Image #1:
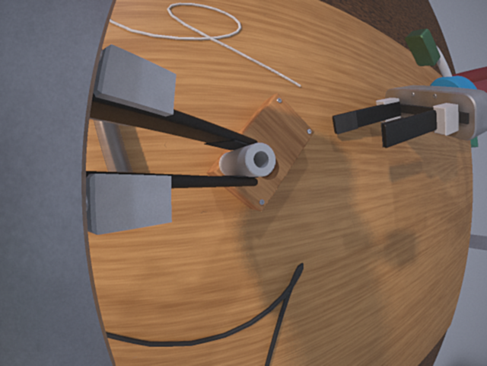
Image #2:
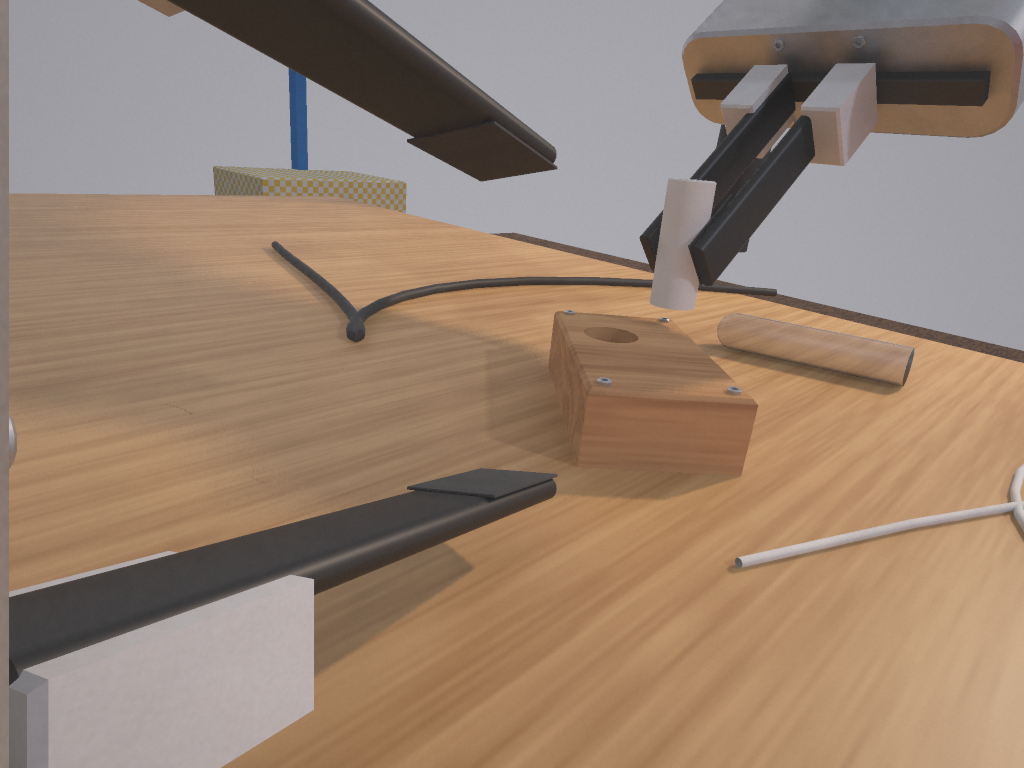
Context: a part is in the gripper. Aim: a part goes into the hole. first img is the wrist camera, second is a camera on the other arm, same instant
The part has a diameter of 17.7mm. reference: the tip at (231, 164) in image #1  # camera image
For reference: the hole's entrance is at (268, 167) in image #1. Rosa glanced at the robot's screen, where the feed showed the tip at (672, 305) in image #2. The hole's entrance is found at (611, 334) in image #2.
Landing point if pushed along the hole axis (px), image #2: (668, 324)
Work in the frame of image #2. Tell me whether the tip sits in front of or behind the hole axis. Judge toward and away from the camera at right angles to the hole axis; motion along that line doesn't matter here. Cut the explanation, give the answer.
Behind
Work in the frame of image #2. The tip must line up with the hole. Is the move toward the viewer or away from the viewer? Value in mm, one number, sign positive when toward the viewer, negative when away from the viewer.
+27.3
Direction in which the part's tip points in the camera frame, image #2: [-0.08, 0.94, 0.33]
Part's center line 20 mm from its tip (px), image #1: (241, 162)
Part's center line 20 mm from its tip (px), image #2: (680, 254)
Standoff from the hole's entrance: 8.2 mm
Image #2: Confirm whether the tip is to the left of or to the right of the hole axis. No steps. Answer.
Right
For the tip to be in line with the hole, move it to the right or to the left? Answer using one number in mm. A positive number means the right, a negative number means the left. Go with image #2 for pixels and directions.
-20.8
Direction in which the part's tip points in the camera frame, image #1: [-0.38, -0.02, 0.93]
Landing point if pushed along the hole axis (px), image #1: (227, 165)
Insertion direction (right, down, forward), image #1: [-0.38, 0.00, 0.93]
